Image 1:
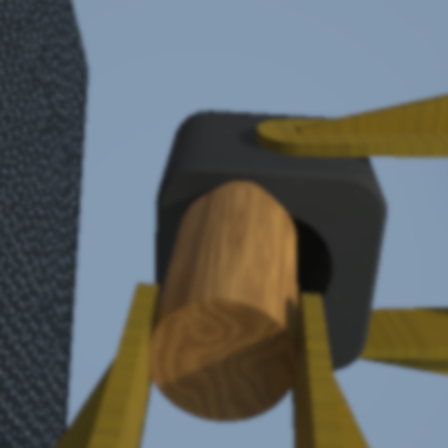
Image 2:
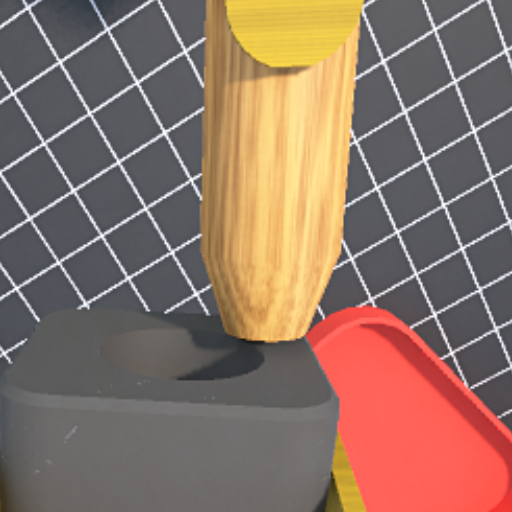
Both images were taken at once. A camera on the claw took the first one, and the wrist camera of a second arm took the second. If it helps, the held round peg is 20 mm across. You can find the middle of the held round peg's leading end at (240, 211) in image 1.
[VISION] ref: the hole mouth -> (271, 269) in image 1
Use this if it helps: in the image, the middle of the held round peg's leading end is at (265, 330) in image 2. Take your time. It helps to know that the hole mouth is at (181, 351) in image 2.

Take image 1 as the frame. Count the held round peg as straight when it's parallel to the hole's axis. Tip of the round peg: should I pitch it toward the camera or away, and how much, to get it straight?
Away, 2.4°
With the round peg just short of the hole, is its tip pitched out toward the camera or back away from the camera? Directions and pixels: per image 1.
Out toward the camera
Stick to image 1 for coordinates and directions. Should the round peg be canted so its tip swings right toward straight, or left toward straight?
Left
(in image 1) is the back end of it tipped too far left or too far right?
left
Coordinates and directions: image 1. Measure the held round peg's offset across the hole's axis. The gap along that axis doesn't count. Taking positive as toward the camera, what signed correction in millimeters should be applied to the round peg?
-13.0 mm
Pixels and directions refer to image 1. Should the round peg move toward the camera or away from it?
away
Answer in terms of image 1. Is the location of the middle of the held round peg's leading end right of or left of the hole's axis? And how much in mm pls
Left, 5.9 mm
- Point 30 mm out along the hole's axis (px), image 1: (274, 354)
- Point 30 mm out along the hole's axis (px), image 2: (194, 130)
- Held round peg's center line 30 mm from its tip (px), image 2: (276, 117)
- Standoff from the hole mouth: 1.9 mm
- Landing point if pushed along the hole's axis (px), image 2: (264, 342)
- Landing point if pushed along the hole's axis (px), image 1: (240, 207)
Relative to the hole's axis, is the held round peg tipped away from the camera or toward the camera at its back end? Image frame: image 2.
Away
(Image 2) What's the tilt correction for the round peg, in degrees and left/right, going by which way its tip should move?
2.6° left
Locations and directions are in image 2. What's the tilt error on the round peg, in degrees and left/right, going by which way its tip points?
2.6° right
